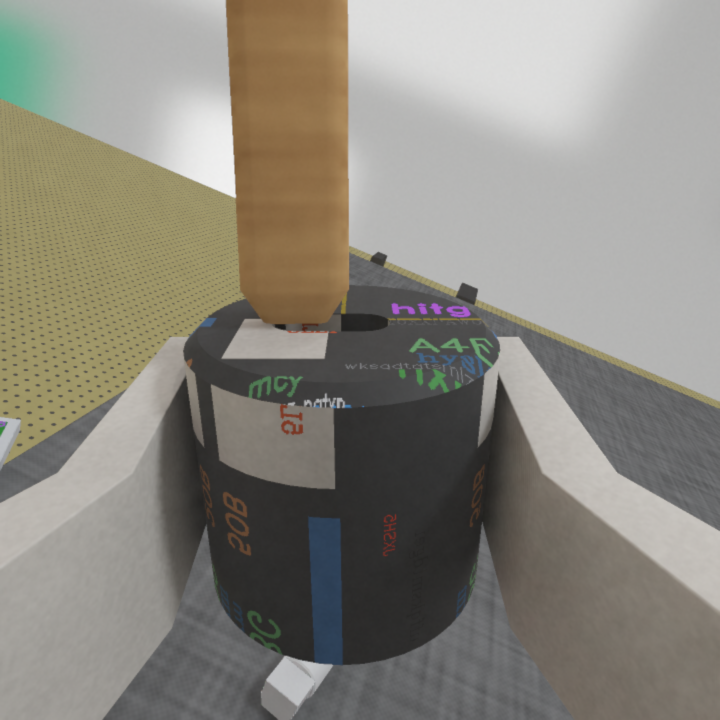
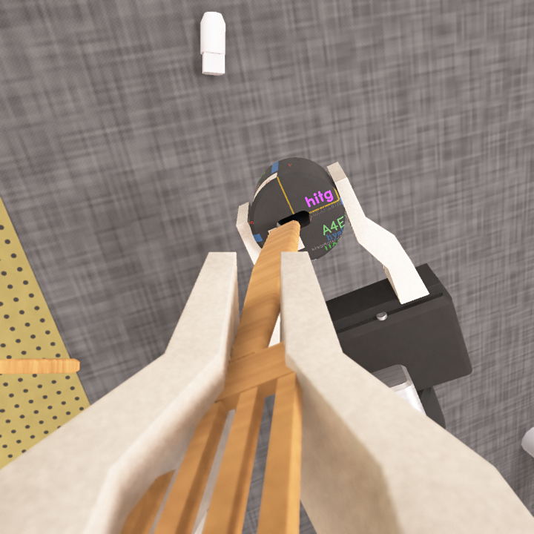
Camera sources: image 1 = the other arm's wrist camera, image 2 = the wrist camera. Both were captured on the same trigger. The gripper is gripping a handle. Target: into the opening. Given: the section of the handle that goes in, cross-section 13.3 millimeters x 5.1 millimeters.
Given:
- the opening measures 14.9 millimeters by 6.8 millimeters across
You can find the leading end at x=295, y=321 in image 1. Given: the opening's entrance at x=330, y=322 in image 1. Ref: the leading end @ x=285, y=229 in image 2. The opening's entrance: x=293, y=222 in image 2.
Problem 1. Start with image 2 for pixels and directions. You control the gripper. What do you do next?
Tilt the handle's tail end 3.1° right and 8.4° to the far side, pivoting on its leading end. Roll it 2.1° clockwise, as seen from its tail end. Move the handle 3.7 mm right and 2.4 mm to the near side. Then guide it straight in.

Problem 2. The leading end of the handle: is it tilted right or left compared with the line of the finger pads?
Right

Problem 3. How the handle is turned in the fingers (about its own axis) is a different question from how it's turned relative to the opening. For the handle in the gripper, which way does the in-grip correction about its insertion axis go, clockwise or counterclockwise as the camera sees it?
clockwise
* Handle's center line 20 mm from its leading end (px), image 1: x=291, y=150
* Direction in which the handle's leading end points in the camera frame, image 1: [0.00, 0.97, 0.24]
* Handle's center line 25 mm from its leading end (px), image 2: x=281, y=242
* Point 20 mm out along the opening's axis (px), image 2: x=295, y=240
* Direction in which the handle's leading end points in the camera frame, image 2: [0.10, -0.28, 0.96]
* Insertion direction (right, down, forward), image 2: [0.03, -0.41, 0.91]
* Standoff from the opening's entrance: 0.4 mm
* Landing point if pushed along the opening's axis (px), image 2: x=285, y=228
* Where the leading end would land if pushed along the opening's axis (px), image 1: x=295, y=324

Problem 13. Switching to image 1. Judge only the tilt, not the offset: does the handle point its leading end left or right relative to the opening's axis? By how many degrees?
Left, 0.9°

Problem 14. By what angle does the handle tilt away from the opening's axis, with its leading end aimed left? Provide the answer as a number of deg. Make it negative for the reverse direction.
0.9

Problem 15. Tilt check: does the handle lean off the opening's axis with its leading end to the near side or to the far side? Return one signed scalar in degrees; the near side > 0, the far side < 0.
8.9
